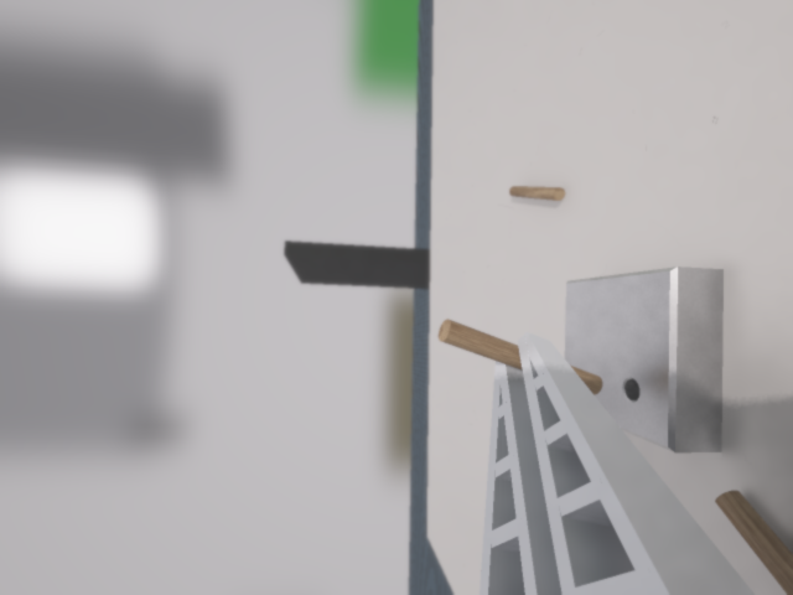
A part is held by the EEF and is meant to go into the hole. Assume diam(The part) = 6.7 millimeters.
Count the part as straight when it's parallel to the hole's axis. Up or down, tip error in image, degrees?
Down 15°
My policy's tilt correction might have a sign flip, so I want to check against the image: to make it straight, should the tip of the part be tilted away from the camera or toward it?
The tip should be tilted toward the camera.
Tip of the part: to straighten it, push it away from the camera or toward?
Toward
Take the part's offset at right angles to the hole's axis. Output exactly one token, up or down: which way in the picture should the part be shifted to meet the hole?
down
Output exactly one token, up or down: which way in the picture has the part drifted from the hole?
up
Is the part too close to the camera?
No.
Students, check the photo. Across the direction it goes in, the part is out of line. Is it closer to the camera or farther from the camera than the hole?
Farther
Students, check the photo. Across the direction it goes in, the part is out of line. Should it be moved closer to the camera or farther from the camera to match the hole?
Closer
